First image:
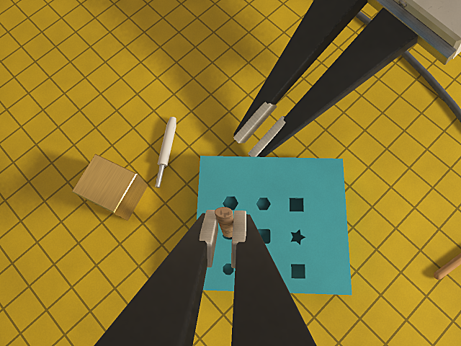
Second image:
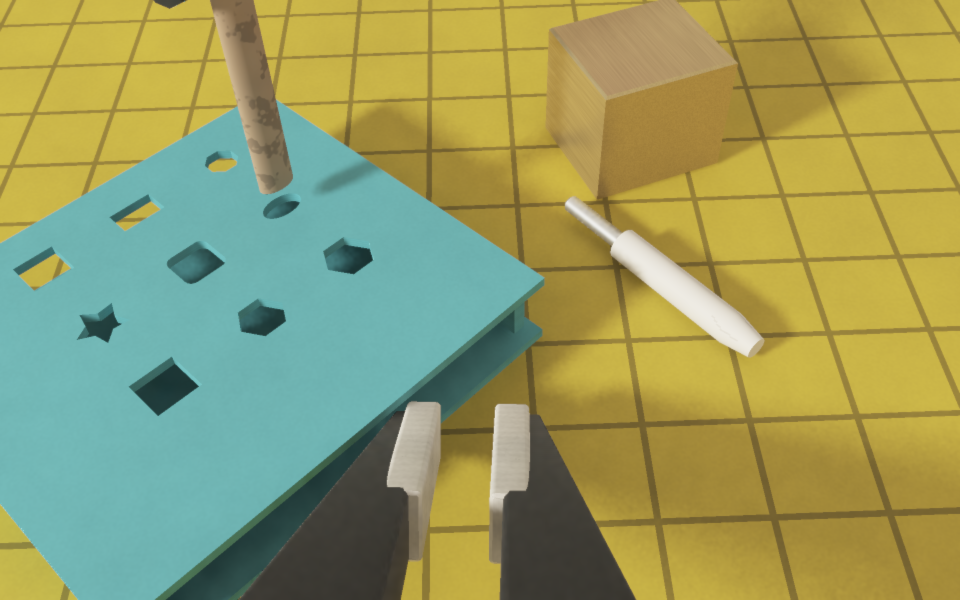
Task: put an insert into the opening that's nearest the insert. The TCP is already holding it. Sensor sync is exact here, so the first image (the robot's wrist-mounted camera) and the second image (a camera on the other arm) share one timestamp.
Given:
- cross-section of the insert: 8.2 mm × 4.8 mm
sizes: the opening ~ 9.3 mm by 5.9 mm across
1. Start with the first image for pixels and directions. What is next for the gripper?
It's lined up and straight, so guide it straight in.
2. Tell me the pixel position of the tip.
(229, 233)
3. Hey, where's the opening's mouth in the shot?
(229, 235)
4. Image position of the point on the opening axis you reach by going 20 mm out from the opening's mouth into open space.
(228, 230)
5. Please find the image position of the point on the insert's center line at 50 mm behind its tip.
(225, 221)
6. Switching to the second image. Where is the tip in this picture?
(276, 184)
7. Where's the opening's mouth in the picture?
(281, 205)
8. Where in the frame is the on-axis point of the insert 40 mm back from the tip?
(236, 19)
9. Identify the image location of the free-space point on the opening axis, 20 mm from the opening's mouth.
(264, 133)
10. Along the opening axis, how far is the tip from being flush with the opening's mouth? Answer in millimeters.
6.4 mm
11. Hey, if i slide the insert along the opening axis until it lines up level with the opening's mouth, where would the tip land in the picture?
(282, 206)
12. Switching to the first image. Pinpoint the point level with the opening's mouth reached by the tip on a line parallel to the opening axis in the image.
(229, 235)
